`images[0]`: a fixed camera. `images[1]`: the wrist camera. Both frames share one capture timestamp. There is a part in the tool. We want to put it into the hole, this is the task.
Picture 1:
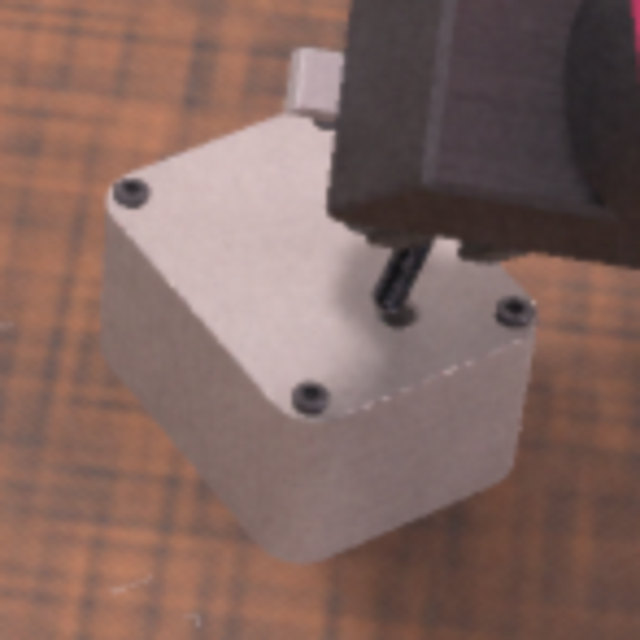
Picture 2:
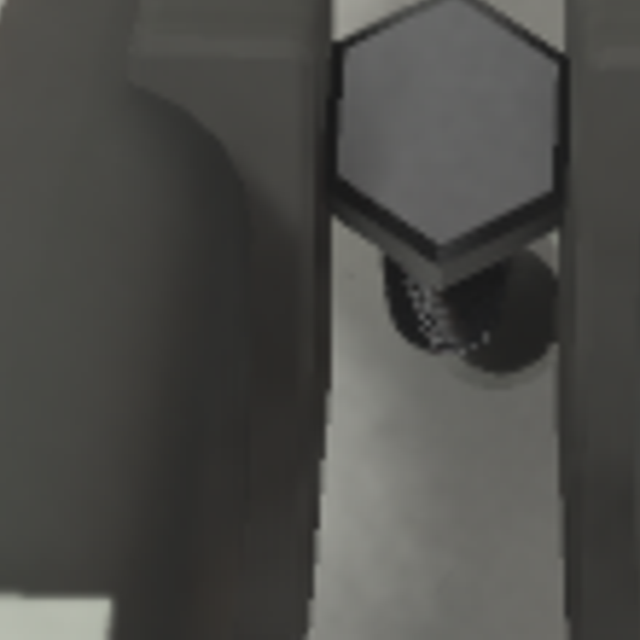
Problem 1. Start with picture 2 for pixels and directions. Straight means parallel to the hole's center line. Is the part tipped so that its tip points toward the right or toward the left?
Its tip points toward the left.
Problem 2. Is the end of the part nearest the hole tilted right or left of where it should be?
left
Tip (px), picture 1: [387, 300]
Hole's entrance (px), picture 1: [397, 311]
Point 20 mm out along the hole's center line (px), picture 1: [409, 227]
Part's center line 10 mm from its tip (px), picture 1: [406, 260]
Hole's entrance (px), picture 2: [498, 304]
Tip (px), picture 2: [444, 294]
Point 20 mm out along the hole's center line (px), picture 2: [397, 219]
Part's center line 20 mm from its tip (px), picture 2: [446, 211]
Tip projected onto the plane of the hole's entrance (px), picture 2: [457, 305]
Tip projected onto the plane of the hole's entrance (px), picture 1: [385, 312]
